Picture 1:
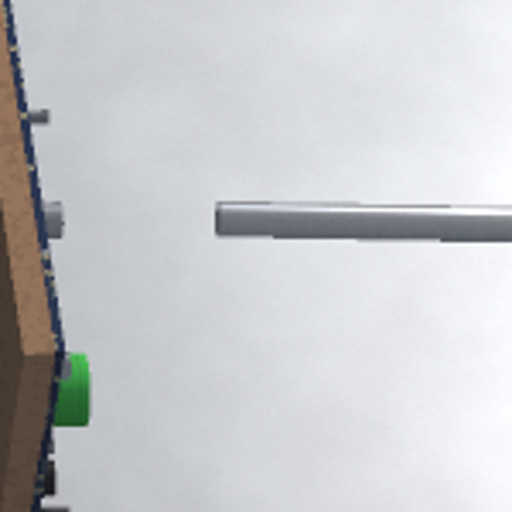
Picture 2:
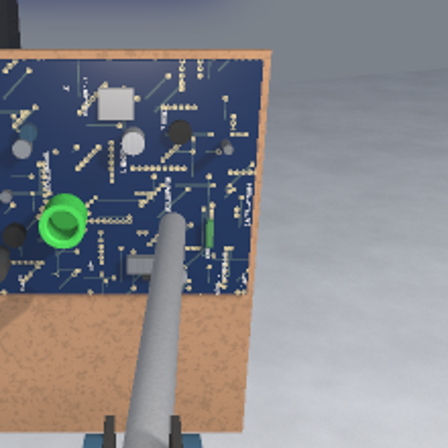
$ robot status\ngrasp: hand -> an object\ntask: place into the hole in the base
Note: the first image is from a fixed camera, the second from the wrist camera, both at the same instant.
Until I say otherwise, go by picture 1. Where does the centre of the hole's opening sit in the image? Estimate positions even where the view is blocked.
(84, 389)
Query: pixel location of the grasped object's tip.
(217, 219)
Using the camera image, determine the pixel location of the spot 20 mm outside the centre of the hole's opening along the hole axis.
(186, 385)
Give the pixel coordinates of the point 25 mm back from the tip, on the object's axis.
(344, 221)
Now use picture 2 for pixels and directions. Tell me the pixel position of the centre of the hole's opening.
(61, 227)
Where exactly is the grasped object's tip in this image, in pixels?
(172, 225)
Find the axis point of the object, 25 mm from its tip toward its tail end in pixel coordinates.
(168, 259)
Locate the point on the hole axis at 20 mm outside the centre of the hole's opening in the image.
(54, 250)
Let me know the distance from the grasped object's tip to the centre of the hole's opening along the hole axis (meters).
0.0298
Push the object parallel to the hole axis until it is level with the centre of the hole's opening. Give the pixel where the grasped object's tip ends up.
(169, 193)
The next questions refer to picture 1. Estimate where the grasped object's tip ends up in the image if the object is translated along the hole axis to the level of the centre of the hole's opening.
(69, 224)
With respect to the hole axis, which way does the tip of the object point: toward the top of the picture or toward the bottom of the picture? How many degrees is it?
3 degrees up
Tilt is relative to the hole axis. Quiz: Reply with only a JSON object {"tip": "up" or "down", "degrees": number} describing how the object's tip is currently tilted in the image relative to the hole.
{"tip": "up", "degrees": 3}
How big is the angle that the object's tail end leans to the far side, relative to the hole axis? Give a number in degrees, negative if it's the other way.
-3
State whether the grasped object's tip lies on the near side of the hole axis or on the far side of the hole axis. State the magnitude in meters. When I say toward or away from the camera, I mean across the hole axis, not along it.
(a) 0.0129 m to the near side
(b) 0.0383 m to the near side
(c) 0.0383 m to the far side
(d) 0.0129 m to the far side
d
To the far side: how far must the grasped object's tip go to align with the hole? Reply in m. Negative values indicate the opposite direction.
-0.0129
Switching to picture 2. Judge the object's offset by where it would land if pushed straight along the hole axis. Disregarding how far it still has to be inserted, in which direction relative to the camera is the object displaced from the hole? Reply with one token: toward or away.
toward
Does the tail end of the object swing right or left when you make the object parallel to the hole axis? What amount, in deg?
4 degrees right
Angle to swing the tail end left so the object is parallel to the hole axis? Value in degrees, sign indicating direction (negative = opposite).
-4
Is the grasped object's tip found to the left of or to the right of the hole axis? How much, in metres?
0.0324 m right
